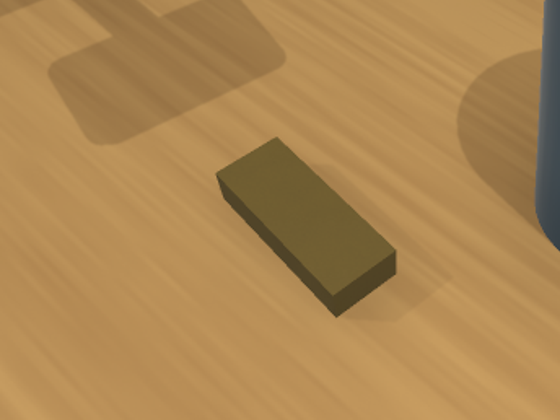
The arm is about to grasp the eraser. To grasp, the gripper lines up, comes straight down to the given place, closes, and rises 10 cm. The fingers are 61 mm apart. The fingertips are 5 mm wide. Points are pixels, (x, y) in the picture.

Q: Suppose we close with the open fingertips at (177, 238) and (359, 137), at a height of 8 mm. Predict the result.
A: It's held firmly, and lifts cleanly.
